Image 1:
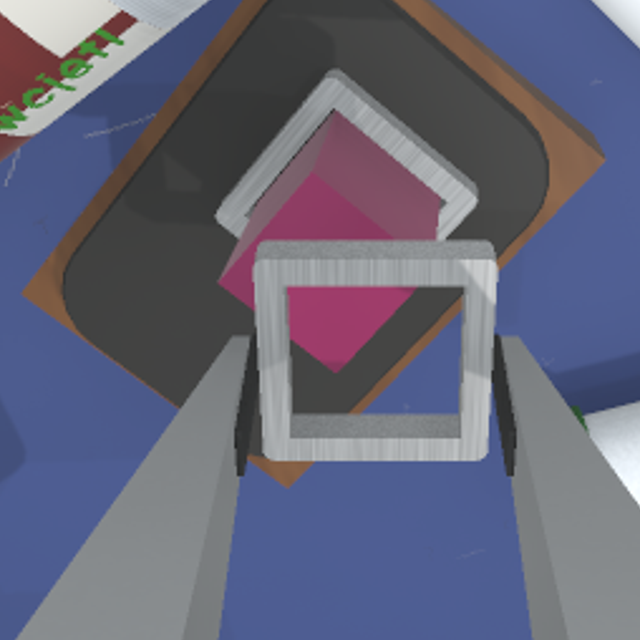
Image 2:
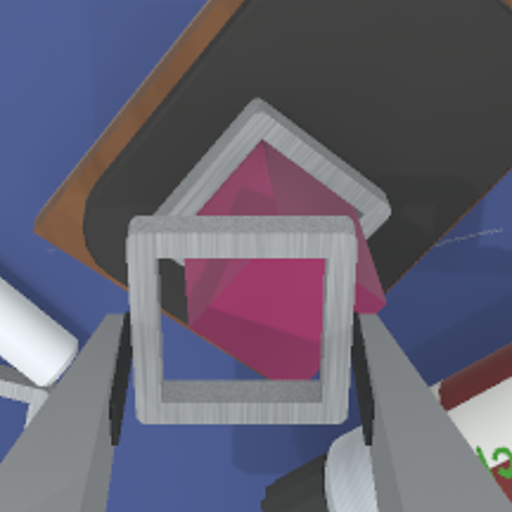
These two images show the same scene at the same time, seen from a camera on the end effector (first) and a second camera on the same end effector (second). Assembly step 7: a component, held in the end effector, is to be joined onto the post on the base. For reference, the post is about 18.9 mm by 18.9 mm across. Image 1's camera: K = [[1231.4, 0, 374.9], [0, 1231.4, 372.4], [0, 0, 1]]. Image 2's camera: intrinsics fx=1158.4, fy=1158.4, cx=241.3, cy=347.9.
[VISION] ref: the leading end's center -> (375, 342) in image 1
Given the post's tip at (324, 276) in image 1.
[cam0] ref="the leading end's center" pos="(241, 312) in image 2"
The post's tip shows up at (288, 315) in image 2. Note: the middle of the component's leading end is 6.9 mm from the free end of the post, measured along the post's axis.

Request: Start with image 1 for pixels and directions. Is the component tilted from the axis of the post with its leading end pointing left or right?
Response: Left
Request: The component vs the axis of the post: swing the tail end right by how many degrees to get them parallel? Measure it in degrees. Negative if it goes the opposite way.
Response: -5
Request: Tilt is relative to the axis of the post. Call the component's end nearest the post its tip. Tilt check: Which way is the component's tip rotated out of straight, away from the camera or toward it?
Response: The tip is rotated 3° toward the camera.
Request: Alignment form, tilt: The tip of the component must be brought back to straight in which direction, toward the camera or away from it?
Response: The tip must be brought back 3° away from the camera.
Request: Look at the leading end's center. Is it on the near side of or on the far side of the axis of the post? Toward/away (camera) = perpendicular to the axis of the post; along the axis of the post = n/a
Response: Far side
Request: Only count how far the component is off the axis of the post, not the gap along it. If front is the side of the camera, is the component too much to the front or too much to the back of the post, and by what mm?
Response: Too much to the back, 3.8 mm.
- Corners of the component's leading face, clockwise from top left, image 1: (256, 238), (494, 238), (483, 436), (267, 436)
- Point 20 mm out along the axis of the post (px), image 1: (303, 347)
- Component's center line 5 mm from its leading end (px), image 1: (375, 363)
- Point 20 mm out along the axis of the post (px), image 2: (306, 407)
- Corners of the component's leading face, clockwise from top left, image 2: (129, 214), (354, 214), (343, 401), (139, 401)
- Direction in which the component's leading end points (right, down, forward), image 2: [0.00, -0.52, 0.86]
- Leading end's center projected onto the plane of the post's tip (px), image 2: (237, 283)
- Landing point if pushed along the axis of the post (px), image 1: (379, 318)
